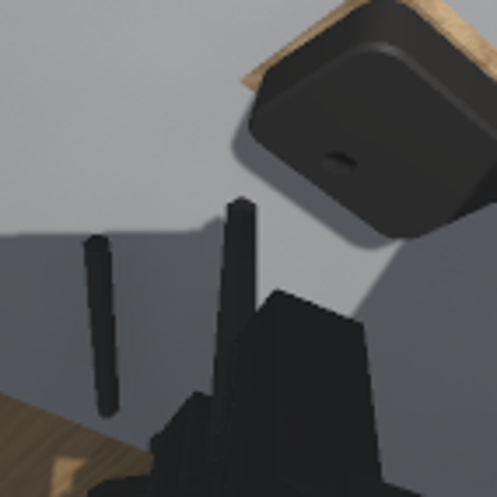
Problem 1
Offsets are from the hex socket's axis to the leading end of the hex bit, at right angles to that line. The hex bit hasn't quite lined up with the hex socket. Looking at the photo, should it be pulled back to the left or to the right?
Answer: It should be pulled back to the right.
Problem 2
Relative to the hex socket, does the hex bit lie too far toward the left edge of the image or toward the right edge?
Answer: It lies too far toward the left edge.
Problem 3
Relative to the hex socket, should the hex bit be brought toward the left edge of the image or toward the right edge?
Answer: It should be brought toward the right edge.
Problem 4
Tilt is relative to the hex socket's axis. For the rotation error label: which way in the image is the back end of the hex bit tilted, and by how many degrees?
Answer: Right, 7°
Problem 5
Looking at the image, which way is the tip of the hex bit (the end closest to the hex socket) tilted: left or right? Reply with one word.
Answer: left
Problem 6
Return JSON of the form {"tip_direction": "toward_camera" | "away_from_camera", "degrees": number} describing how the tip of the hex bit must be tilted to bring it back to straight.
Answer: {"tip_direction": "toward_camera", "degrees": 34}
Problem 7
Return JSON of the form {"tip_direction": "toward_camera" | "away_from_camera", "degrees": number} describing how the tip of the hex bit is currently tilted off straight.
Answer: {"tip_direction": "away_from_camera", "degrees": 34}
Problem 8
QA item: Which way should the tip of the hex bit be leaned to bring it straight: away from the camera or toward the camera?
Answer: The tip should be leaned 34° toward the camera.
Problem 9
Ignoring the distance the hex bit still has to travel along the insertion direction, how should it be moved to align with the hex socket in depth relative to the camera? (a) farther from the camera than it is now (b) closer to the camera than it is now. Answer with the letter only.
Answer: b
